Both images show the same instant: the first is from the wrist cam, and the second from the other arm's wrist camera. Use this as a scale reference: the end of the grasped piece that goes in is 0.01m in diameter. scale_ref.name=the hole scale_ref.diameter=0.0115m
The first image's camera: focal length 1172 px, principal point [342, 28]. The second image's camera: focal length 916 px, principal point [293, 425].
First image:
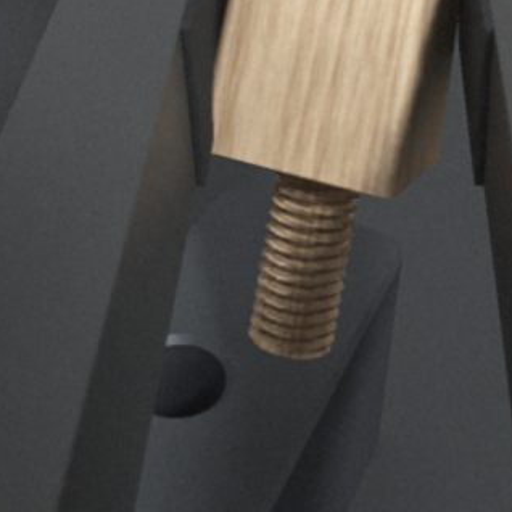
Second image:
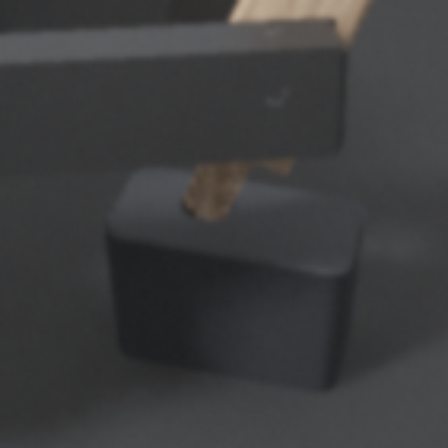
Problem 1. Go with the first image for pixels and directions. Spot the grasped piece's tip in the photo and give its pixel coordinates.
[290, 341]
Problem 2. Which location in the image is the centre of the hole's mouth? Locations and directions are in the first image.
[178, 374]
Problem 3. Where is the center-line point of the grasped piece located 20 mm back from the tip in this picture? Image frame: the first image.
[319, 176]
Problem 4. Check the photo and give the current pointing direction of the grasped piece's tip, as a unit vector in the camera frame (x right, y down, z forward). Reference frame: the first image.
[-0.17, 0.97, 0.15]
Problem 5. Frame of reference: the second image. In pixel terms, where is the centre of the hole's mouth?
[208, 202]
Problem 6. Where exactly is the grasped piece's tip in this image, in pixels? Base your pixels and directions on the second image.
[205, 205]
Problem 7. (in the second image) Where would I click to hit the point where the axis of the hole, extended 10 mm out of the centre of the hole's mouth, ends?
[207, 165]
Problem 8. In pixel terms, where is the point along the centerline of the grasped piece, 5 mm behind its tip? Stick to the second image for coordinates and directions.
[213, 188]
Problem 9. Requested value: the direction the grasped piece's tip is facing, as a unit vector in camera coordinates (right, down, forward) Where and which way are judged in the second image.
[-0.43, 0.57, 0.70]
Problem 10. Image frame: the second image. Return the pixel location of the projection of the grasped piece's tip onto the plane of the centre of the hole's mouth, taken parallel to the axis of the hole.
[205, 236]
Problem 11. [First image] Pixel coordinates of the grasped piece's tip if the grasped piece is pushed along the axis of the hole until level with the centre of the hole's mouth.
[286, 392]
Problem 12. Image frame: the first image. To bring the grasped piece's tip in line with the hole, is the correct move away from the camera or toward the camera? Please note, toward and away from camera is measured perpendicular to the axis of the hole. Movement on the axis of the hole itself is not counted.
Away
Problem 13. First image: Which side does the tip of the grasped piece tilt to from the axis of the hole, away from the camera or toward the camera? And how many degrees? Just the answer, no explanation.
22° toward
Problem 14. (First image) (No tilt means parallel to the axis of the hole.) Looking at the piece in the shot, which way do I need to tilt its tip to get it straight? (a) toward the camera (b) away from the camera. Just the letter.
b
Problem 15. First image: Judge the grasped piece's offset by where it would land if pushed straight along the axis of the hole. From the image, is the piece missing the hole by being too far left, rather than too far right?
No
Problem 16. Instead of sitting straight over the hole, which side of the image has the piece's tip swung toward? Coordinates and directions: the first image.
Left
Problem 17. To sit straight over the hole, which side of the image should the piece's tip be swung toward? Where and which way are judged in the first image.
Right
